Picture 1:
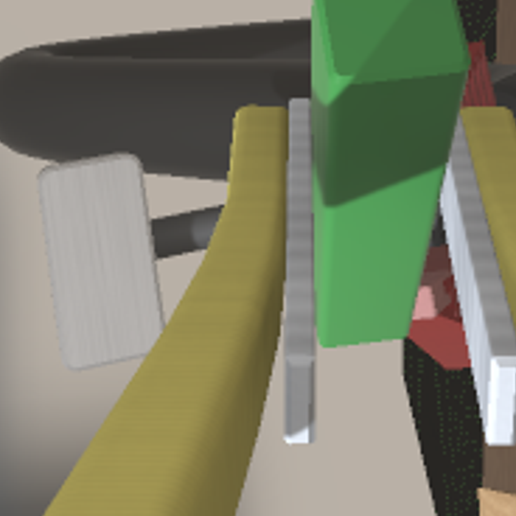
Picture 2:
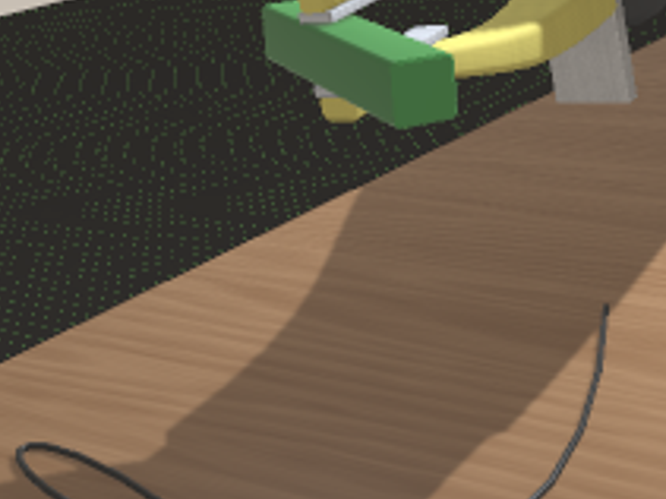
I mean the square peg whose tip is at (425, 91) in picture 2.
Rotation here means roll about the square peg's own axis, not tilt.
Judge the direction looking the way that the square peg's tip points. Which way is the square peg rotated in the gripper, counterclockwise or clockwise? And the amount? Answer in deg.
7° counterclockwise
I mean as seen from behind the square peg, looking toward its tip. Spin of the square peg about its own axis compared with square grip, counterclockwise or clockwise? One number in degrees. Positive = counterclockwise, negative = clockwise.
7
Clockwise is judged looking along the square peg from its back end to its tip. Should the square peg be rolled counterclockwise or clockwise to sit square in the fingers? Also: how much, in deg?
7° clockwise
